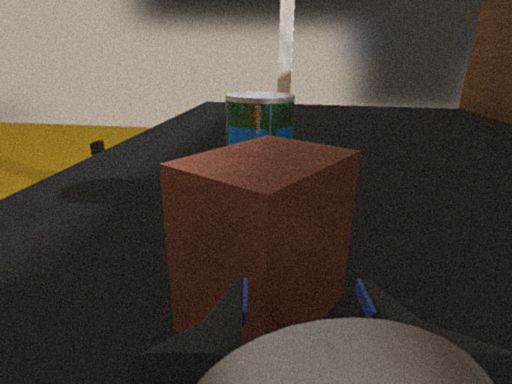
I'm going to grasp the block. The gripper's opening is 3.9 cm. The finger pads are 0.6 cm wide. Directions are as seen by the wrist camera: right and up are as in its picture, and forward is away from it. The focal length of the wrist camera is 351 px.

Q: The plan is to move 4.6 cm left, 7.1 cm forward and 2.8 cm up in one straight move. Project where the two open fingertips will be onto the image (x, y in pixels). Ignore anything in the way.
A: (168, 201) and (237, 202)

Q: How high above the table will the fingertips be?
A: 7.1 cm

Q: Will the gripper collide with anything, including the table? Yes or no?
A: Yes
